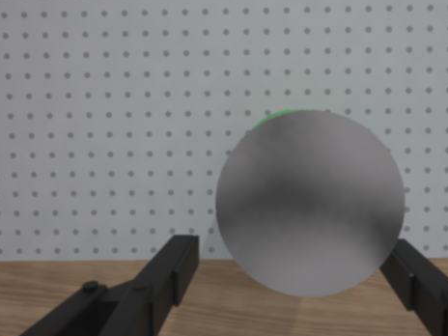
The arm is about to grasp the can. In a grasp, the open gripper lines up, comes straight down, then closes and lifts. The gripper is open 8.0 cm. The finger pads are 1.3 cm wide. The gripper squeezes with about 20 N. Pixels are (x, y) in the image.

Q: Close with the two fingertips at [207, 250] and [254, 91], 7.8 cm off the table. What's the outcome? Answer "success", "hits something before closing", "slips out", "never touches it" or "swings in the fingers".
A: slips out
